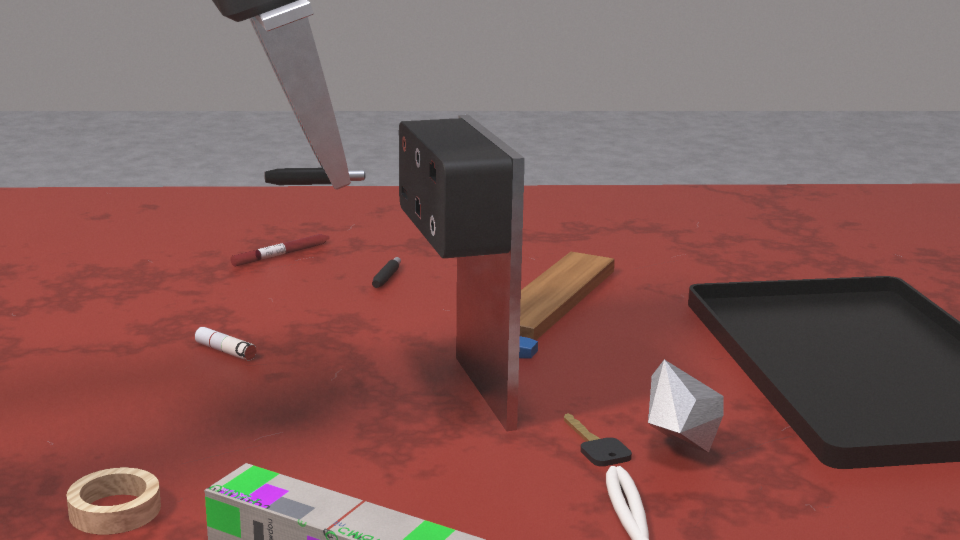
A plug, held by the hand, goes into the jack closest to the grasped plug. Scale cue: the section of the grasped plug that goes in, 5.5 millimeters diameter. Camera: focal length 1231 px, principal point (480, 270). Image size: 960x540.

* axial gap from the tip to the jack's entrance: 29 mm
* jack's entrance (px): (417, 157)
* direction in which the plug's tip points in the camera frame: [0.97, -0.03, 0.22]

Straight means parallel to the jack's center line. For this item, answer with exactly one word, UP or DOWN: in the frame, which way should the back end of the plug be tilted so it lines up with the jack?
DOWN

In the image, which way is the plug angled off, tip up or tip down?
Tip down
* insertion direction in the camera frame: [0.96, -0.08, 0.28]
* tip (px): (364, 175)
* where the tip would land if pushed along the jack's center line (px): (418, 171)
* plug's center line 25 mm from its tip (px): (316, 176)
